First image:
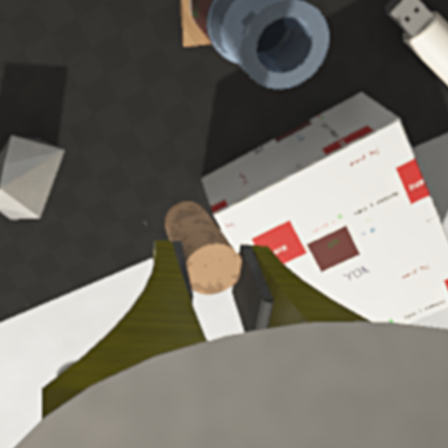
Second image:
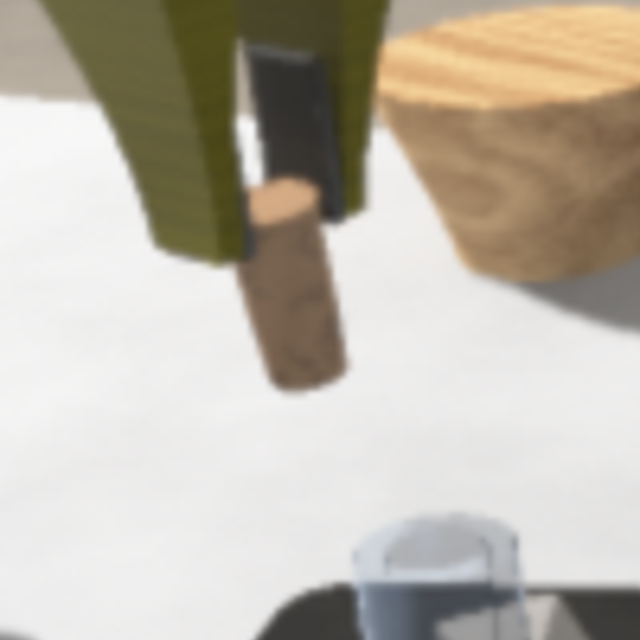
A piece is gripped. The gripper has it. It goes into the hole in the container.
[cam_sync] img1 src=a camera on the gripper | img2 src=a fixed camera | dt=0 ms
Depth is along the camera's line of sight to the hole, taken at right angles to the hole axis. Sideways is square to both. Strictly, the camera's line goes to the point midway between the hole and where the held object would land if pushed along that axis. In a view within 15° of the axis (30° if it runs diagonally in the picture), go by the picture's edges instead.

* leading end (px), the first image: (185, 220)
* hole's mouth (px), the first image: (284, 45)
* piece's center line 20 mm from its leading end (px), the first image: (209, 263)
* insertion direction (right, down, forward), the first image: [0.04, -0.47, 0.88]
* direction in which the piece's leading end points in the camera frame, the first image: [-0.08, -0.45, 0.89]
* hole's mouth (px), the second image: (434, 547)
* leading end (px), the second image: (308, 373)
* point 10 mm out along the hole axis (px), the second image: (423, 465)
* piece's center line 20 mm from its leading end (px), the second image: (272, 224)
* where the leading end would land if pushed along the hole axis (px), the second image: (316, 422)
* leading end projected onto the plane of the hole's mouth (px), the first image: (182, 208)
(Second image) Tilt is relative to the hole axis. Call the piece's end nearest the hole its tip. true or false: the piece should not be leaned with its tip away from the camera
true
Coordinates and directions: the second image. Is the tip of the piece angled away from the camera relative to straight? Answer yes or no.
yes
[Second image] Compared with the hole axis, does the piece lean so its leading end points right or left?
right
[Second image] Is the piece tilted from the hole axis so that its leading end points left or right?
right
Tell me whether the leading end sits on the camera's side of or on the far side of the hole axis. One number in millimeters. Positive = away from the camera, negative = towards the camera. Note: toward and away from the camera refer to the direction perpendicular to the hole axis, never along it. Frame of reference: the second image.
41.5
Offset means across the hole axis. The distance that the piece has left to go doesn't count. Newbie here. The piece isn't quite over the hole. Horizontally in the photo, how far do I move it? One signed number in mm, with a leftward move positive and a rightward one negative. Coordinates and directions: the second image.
-11.5 mm
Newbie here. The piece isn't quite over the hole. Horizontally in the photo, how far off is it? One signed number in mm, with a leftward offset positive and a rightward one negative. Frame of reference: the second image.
+11.5 mm
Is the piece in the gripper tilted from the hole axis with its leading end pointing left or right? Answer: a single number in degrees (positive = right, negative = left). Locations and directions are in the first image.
-7
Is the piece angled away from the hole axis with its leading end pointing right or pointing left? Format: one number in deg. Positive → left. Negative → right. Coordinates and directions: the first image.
7
